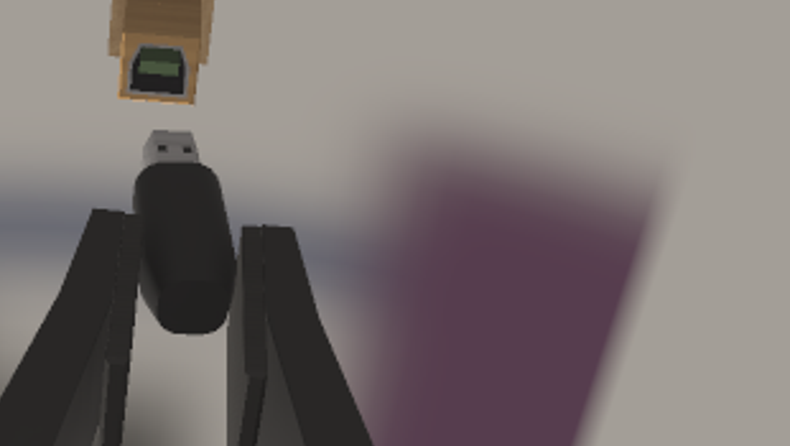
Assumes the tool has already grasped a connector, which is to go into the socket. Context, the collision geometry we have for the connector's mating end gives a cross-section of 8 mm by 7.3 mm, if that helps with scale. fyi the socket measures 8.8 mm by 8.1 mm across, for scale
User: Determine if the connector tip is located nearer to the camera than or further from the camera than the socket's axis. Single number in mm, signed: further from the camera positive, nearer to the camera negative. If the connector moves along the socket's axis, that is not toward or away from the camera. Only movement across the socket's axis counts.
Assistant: 3
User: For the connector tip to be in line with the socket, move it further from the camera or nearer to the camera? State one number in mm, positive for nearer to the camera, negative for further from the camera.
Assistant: 3
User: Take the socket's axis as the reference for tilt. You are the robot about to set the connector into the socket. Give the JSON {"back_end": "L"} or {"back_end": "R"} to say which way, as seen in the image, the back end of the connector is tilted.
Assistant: {"back_end": "R"}
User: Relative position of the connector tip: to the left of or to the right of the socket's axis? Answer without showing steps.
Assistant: Right
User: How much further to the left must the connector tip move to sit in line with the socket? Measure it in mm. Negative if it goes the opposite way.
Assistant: 2
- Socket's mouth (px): [158, 70]
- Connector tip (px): [169, 151]
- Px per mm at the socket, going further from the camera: 5.5
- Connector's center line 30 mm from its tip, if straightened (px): [166, 272]
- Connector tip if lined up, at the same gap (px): [155, 136]
